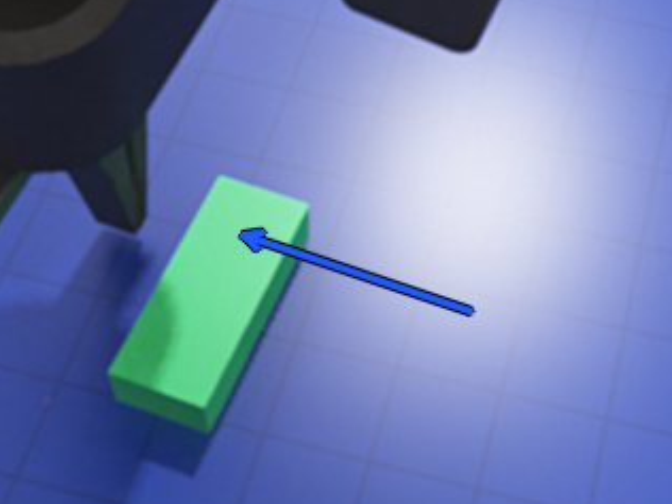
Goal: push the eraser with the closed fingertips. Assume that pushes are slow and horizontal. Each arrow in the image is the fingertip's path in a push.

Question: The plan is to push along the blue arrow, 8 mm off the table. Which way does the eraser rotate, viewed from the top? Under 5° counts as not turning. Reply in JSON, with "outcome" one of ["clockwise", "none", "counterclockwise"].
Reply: {"outcome": "counterclockwise"}
